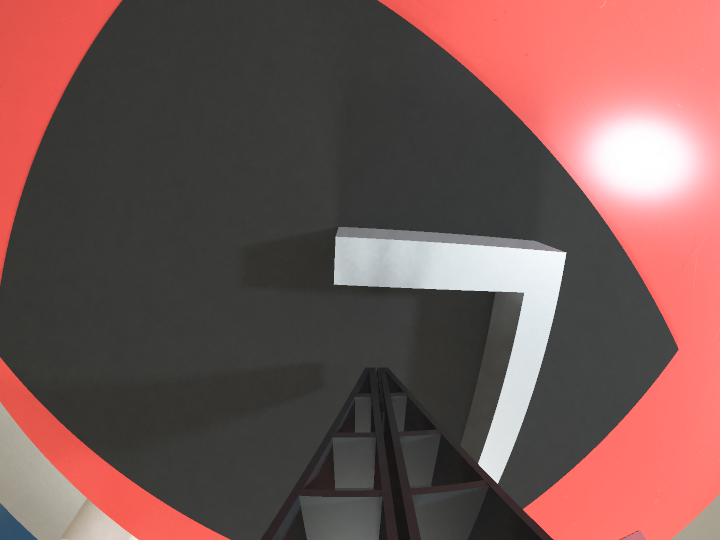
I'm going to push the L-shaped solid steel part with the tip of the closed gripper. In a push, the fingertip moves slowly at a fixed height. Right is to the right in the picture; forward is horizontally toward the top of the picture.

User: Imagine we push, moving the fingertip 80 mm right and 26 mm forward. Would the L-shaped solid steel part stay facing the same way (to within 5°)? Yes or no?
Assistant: Yes

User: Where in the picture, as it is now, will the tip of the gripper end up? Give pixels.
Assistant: (555, 317)

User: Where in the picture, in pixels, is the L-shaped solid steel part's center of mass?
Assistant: (483, 341)
